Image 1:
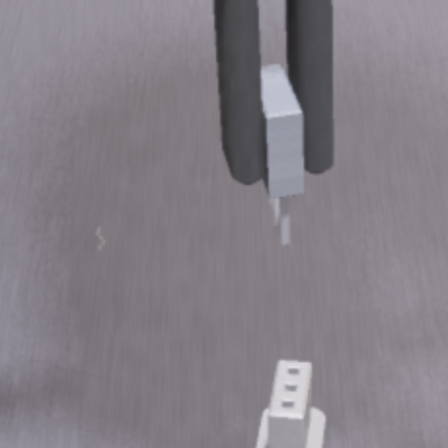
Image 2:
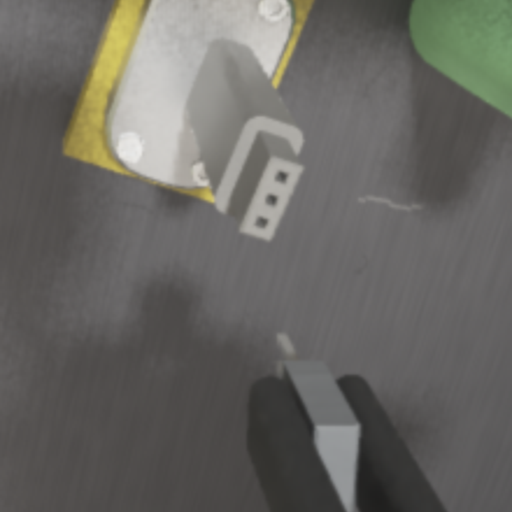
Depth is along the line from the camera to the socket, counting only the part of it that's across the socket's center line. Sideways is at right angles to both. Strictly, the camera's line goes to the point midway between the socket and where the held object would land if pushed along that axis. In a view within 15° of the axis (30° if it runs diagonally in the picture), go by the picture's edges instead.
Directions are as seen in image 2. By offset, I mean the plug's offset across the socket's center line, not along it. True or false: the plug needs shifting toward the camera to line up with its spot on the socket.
True
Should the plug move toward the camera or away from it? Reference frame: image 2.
toward
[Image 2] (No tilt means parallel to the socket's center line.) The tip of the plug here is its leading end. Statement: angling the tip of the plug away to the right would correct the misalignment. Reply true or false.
true
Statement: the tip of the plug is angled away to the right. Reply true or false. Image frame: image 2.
false
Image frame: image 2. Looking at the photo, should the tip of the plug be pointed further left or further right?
It should be pointed further right.
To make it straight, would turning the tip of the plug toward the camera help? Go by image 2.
Yes
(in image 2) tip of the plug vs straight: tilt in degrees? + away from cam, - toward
+3°
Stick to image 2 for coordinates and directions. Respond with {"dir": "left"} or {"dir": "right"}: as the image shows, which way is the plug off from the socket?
{"dir": "left"}
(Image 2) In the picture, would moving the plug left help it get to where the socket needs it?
No
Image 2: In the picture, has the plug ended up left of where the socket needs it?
Yes
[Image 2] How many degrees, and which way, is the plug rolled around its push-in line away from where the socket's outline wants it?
19° counterclockwise.
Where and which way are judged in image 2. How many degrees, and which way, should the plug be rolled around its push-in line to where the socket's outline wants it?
19° clockwise.
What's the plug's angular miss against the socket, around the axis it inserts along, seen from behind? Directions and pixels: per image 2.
19 degrees counterclockwise
